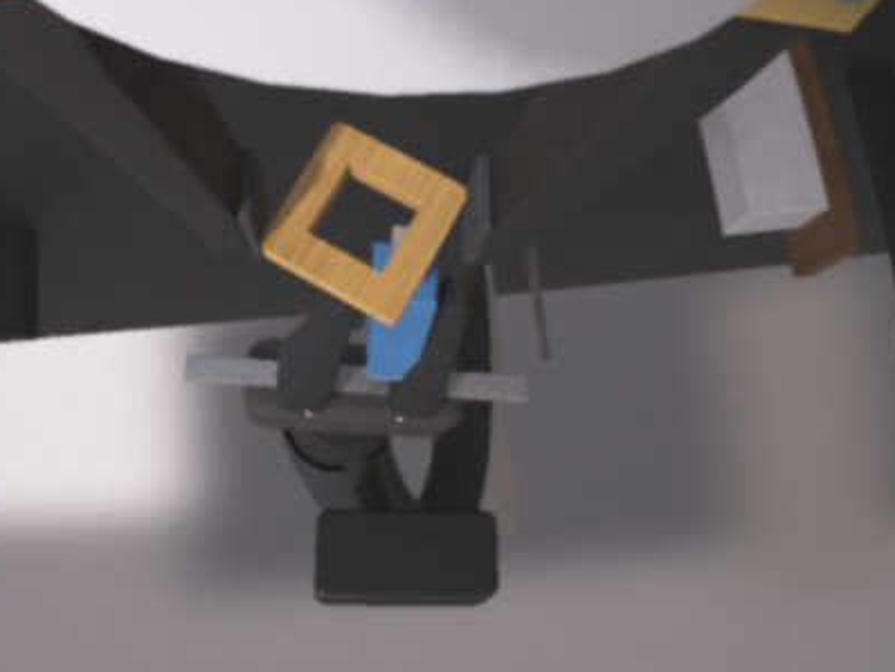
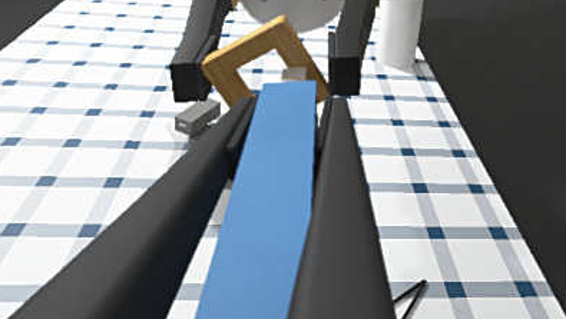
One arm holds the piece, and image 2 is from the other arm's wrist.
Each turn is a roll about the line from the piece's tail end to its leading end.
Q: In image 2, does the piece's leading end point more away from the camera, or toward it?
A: Toward
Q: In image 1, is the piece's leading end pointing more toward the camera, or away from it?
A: Away
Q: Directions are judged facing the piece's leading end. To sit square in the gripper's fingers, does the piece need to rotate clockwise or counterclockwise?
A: Clockwise
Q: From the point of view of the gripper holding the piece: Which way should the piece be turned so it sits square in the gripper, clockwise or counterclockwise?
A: Counterclockwise
